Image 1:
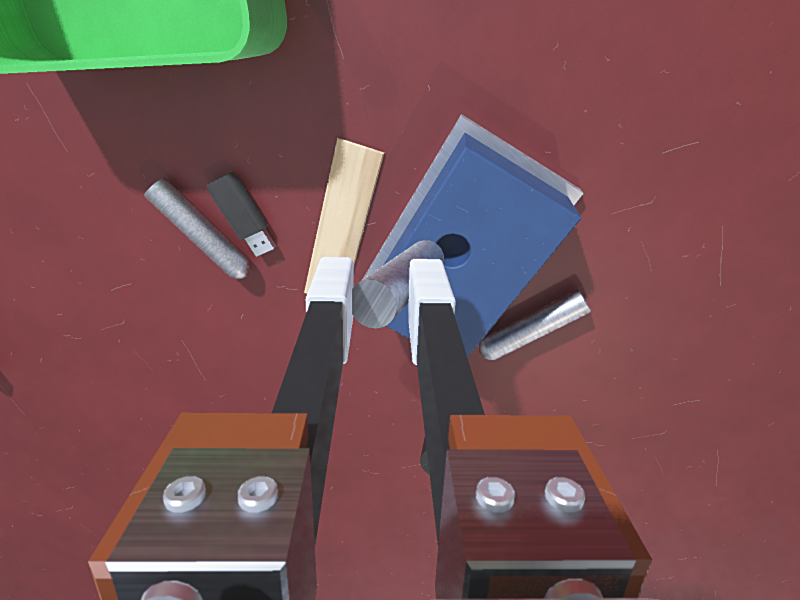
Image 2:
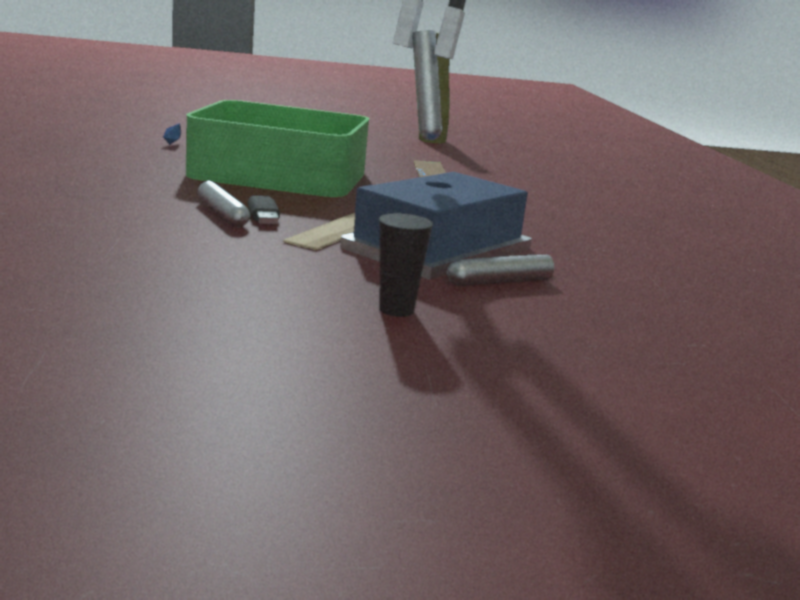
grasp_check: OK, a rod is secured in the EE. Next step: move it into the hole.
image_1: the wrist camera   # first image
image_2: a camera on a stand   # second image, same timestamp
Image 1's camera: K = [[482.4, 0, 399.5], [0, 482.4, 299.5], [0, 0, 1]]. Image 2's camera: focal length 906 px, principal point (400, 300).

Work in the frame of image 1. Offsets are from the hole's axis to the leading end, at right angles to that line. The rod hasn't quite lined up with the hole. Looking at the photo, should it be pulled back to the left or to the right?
It should be pulled back to the right.

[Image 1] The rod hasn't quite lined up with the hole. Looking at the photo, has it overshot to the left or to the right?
It has overshot to the left.

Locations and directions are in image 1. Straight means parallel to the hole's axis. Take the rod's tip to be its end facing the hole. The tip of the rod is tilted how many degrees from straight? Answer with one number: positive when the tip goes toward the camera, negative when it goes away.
-11°

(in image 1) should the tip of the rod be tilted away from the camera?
no

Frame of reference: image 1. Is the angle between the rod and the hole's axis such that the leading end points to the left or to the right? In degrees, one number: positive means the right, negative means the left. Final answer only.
12

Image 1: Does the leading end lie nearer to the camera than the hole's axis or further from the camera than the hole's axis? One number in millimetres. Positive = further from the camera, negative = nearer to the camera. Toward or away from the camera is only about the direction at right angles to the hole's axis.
-9.0

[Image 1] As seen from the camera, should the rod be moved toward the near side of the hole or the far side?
far
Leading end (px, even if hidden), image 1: (430, 254)
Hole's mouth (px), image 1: (452, 251)
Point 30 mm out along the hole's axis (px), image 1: (451, 281)
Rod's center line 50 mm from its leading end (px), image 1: (389, 289)
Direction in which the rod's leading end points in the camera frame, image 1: [0.31, -0.30, 0.90]
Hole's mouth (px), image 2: (439, 184)
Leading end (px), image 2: (431, 140)
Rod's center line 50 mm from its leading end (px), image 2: (425, 57)
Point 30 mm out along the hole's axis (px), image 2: (444, 136)
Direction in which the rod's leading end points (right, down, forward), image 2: [0.07, 0.99, 0.12]
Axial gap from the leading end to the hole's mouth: 25.0 mm
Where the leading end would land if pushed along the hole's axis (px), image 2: (426, 179)
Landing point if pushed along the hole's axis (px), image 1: (432, 231)

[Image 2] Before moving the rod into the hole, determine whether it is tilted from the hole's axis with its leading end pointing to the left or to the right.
Right

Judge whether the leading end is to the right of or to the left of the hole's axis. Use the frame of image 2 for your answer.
Left

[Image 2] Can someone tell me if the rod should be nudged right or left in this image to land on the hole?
It should be nudged right.
